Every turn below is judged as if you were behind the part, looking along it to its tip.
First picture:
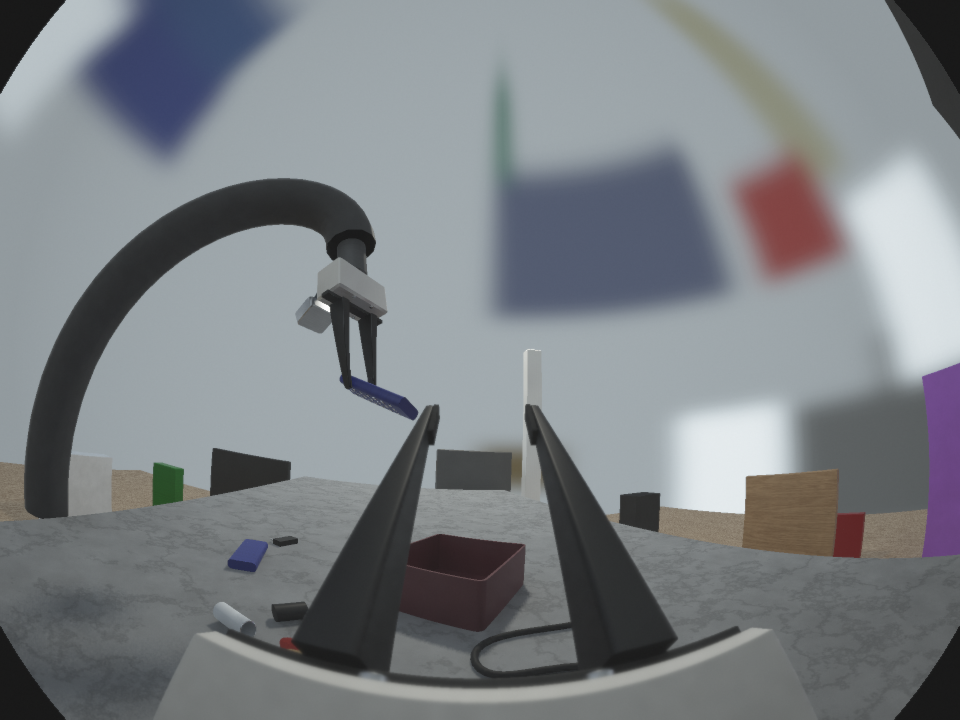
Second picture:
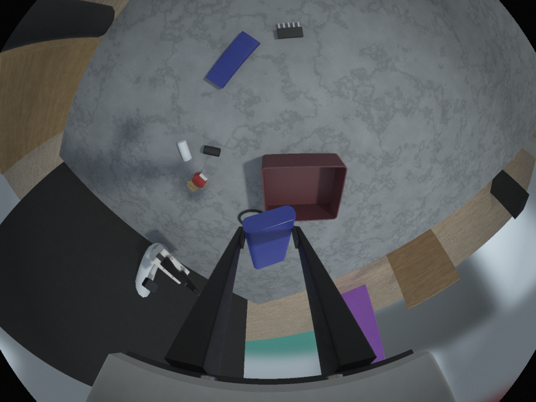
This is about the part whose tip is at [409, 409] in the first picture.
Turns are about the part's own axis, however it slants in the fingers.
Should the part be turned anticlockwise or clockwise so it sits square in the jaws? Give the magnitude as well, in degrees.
20° clockwise
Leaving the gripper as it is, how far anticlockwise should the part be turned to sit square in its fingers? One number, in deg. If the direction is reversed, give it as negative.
-20
